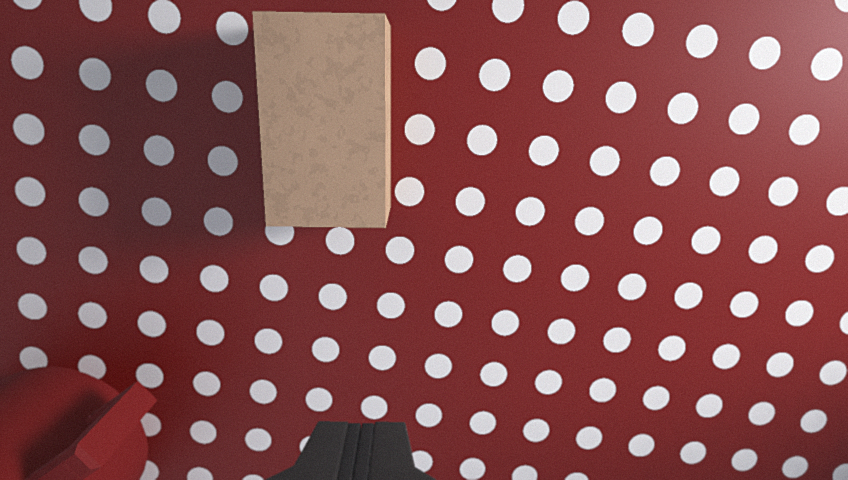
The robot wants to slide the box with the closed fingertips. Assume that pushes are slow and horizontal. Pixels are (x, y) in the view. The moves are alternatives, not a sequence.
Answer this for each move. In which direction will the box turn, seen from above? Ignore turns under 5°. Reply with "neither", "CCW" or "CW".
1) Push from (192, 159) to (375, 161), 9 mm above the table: CCW
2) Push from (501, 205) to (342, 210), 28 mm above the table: CW
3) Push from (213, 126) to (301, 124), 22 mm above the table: neither
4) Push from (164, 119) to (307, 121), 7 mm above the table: neither
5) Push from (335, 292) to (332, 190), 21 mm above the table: neither
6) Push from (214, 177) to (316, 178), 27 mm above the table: CCW
